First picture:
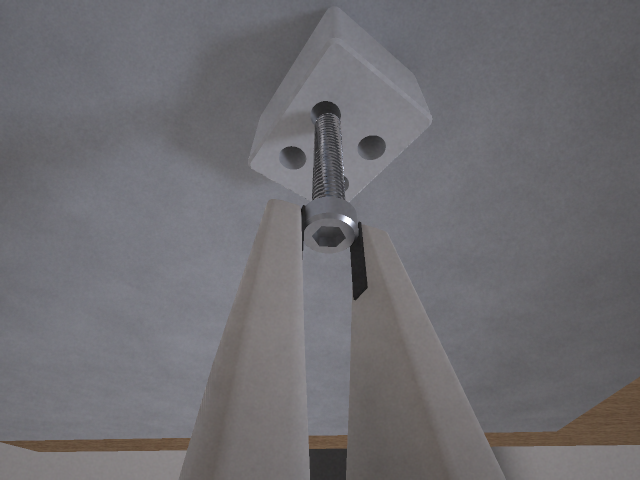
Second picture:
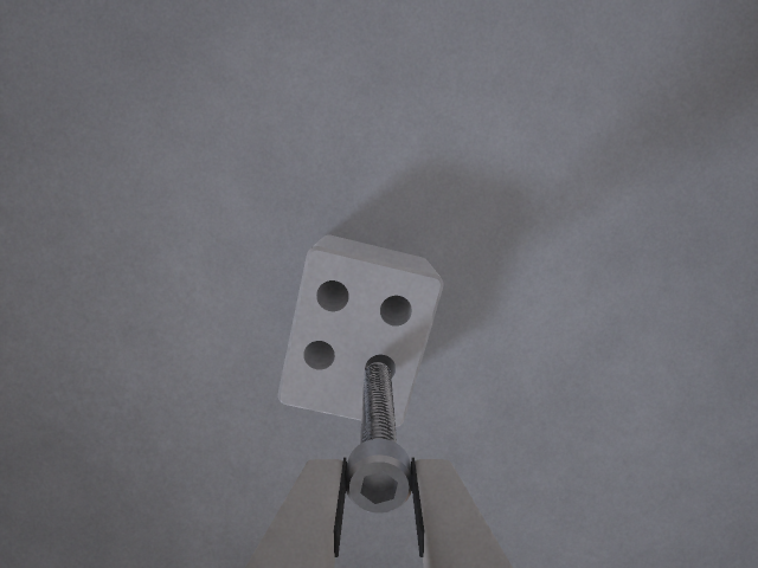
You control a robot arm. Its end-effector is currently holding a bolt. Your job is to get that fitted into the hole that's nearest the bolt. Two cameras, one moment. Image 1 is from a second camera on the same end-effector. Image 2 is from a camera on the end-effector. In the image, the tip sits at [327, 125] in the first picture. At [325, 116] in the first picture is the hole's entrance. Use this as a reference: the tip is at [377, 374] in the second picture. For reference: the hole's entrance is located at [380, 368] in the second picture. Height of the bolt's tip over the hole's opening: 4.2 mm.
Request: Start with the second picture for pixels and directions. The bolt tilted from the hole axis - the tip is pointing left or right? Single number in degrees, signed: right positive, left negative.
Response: 0
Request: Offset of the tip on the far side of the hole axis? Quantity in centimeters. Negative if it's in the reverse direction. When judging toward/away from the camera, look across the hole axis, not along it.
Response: -0.04
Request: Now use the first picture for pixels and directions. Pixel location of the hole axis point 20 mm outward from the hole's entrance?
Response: [325, 153]
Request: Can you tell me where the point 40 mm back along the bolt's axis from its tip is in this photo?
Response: [328, 218]
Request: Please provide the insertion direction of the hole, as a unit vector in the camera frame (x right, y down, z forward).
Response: [0.02, -0.74, 0.67]
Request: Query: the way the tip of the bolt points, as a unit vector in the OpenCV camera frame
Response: [0.01, -0.74, 0.67]
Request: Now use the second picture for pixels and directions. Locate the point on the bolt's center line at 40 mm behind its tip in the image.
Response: [378, 467]
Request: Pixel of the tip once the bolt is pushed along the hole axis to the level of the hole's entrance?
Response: [377, 367]
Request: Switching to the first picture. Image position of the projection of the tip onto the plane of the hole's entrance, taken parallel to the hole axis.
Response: [327, 118]
